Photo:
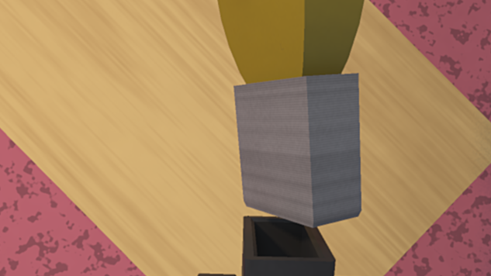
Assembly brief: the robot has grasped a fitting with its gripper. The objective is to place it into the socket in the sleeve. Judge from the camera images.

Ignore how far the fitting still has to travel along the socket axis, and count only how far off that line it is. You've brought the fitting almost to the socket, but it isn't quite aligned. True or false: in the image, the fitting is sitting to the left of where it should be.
False
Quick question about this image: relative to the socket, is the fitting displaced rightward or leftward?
It's displaced rightward.
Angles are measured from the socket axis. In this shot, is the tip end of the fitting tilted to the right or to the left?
It's tilted to the right.
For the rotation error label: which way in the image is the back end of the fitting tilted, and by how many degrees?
Left, 7°
